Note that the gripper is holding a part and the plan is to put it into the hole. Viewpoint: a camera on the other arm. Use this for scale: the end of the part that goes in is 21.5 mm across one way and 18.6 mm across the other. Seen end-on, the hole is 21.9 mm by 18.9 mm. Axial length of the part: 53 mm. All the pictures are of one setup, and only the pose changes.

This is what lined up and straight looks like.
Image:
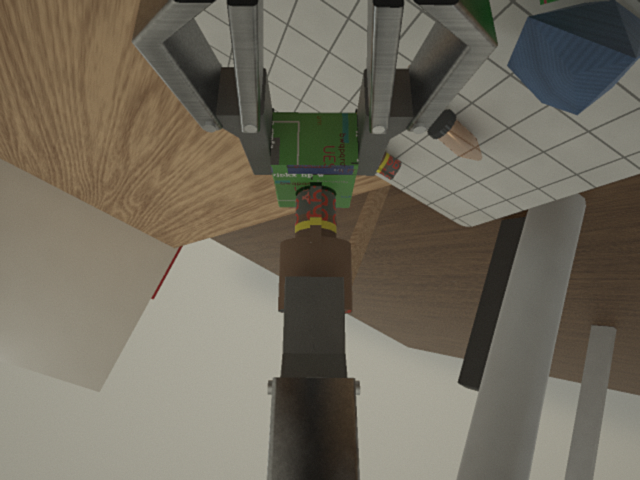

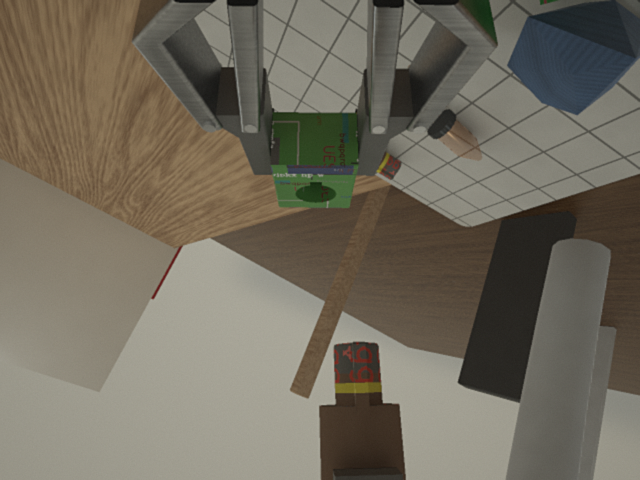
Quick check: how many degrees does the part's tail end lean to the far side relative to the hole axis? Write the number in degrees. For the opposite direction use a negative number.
-1

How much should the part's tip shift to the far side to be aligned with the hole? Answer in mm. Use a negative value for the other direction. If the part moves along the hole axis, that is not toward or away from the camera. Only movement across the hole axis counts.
-1

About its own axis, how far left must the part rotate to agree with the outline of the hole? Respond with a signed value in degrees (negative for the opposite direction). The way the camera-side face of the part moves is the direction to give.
0
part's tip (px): (355, 344)
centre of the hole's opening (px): (315, 194)

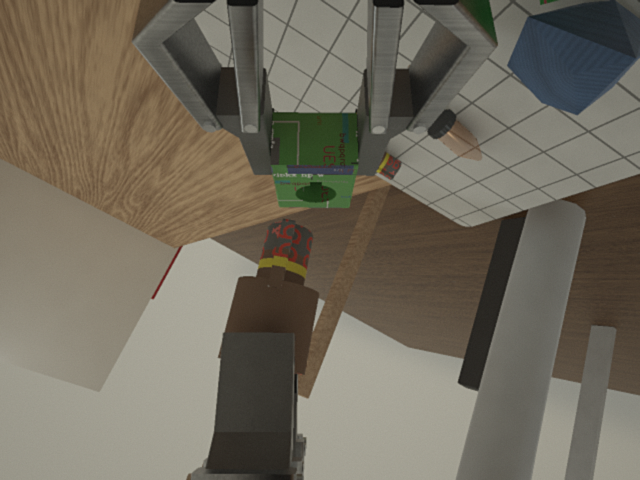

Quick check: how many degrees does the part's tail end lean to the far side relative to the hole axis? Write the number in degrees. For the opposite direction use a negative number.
-1

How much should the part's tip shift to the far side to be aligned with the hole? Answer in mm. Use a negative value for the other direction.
18

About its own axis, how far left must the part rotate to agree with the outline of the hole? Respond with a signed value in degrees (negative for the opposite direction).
0
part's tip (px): (290, 231)
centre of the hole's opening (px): (315, 194)

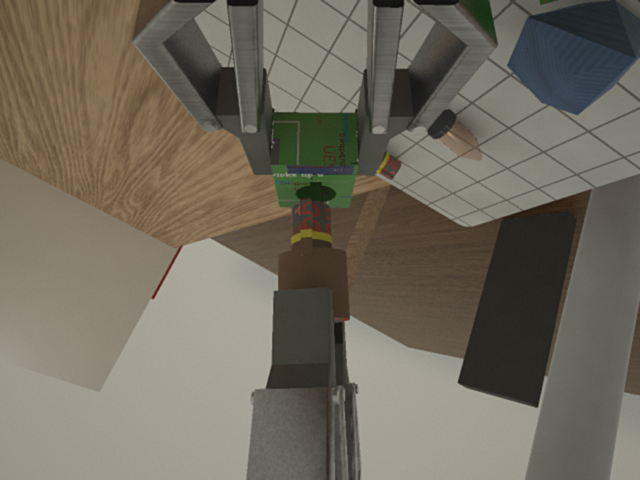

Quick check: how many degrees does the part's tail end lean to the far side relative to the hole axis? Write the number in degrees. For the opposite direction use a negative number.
0

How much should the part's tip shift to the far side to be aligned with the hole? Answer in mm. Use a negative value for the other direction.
-6

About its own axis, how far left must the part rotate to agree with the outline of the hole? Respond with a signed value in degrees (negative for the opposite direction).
-12
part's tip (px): (311, 208)
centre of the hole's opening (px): (315, 194)

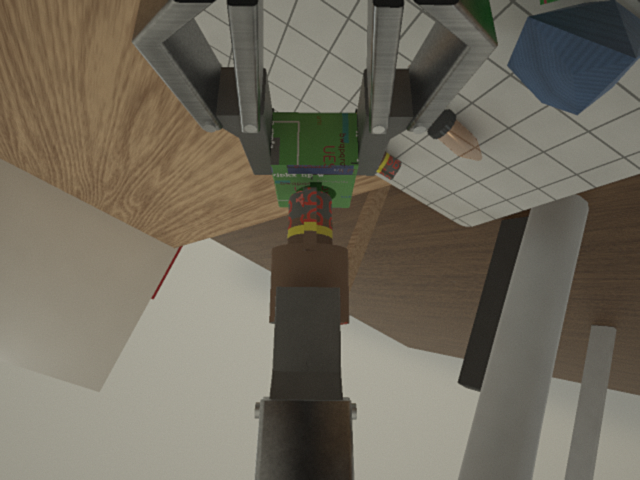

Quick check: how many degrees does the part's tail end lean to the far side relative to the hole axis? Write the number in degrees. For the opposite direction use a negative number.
2

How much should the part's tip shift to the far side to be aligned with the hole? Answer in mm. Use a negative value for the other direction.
12

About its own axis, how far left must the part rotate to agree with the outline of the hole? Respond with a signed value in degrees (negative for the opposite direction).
1
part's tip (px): (310, 198)
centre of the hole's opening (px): (315, 194)

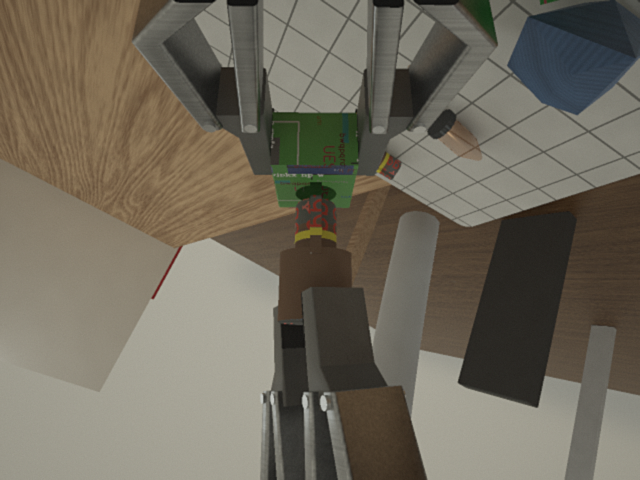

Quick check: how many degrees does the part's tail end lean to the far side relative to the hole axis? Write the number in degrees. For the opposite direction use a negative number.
0

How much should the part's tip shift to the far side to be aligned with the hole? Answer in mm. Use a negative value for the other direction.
0

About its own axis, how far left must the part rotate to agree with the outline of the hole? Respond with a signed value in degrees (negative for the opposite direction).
0
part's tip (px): (315, 206)
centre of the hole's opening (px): (315, 194)

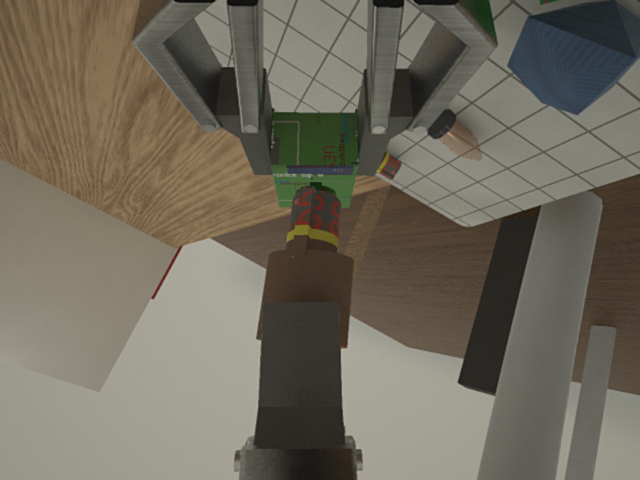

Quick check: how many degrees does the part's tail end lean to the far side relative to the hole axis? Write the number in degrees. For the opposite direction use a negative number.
-1

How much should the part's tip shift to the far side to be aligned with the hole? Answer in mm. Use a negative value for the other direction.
30

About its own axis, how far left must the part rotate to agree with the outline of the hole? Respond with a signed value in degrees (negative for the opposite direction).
-18
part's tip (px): (317, 201)
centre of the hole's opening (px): (315, 194)

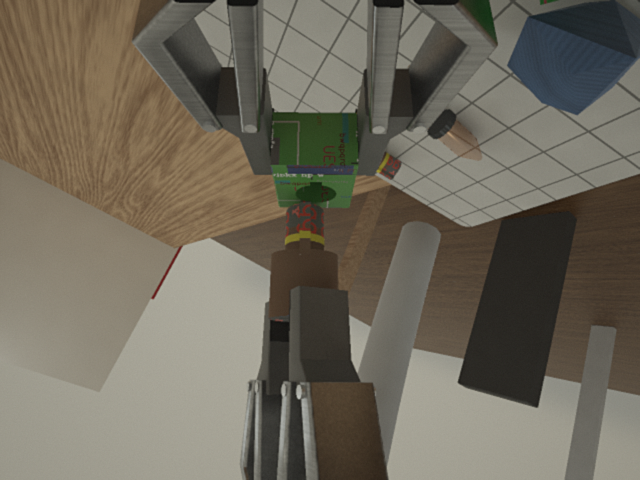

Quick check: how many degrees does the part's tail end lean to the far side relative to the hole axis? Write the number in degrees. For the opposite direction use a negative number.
0

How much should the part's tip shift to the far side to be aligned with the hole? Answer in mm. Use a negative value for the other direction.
-12

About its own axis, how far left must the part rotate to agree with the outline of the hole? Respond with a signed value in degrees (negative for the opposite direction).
2
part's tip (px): (305, 210)
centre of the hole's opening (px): (315, 194)
